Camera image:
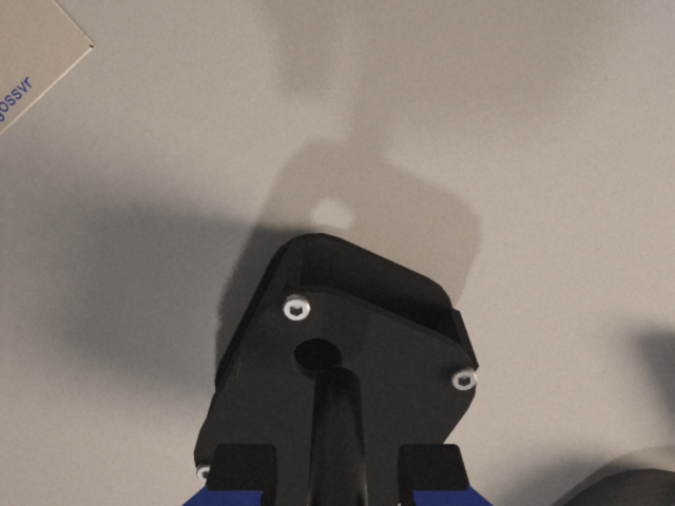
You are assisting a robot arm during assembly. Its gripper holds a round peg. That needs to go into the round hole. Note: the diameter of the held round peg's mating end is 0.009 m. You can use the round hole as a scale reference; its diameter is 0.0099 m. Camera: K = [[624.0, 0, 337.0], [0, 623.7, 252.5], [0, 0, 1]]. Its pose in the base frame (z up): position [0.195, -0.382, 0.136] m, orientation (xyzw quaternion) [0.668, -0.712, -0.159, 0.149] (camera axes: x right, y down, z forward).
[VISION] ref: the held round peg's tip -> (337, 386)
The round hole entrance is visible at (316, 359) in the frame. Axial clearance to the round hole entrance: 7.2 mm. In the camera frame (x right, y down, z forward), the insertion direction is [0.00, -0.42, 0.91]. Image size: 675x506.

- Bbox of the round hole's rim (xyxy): [292, 339, 340, 379]
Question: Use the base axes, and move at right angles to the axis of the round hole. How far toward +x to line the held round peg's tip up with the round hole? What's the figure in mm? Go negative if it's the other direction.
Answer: 2
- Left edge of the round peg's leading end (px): (314, 386)
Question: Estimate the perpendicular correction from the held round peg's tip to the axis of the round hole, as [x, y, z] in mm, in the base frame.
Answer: [1.6, 4.2, 0.0]
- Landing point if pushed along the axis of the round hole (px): (337, 365)
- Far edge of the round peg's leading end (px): (336, 406)
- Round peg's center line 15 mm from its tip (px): (337, 434)
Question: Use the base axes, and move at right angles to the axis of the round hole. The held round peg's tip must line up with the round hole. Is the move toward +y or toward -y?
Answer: +y
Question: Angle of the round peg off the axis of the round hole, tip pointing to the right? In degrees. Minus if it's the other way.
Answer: 0
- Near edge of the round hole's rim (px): (316, 339)
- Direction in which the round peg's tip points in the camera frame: [0.00, -0.35, 0.94]
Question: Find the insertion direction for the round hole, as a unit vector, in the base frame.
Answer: [0.00, 0.00, -1.00]
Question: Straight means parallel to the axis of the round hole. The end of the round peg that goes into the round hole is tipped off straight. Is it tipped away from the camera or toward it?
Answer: away
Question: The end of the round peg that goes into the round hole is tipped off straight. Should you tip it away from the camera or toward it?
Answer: toward
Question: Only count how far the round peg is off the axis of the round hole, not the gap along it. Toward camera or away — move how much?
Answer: 1 mm toward the camera.
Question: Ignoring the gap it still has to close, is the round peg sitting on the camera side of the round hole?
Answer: No
